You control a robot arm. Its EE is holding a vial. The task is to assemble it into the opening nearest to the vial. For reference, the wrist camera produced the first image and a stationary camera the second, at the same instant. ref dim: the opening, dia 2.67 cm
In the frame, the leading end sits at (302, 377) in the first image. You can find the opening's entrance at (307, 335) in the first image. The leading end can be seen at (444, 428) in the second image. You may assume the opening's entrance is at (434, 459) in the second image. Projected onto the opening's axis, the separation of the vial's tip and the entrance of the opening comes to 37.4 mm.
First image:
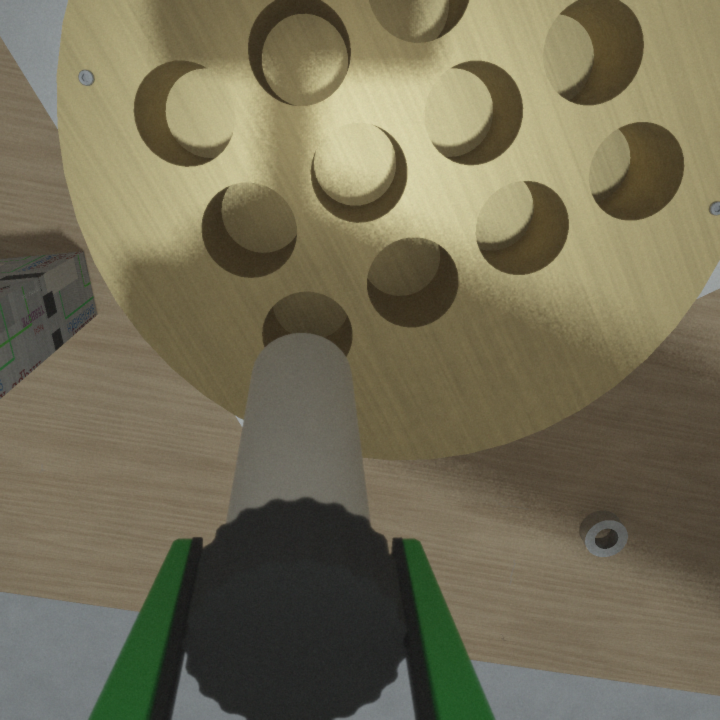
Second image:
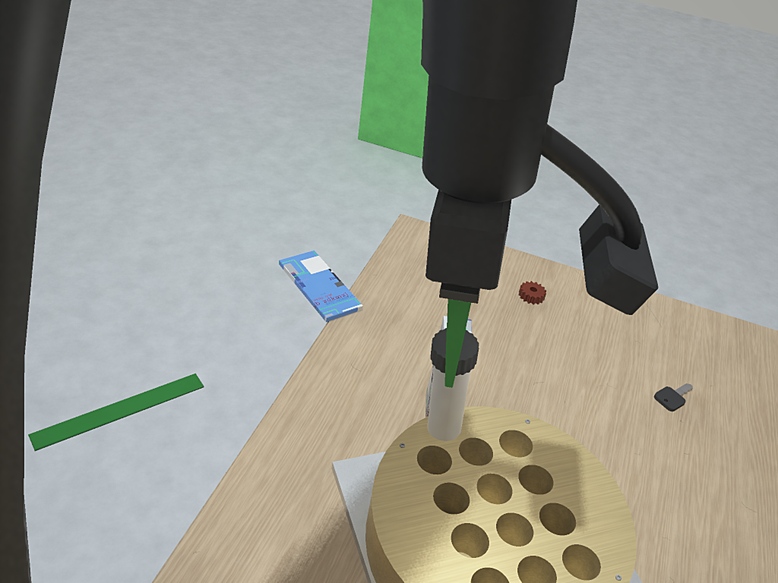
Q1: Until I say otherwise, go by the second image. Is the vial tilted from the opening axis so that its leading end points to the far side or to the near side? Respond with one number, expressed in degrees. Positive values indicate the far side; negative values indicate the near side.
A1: +2
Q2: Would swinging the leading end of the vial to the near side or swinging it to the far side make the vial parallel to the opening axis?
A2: Near side
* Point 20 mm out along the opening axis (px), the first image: (304, 357)
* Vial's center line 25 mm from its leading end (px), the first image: (300, 427)
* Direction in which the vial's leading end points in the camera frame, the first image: [-0.06, -0.41, 0.91]
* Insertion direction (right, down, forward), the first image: [-0.04, -0.33, 0.94]
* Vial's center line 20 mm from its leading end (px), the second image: (446, 410)
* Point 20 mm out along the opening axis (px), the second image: (438, 443)
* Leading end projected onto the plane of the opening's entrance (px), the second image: (435, 460)
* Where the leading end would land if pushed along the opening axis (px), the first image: (307, 332)
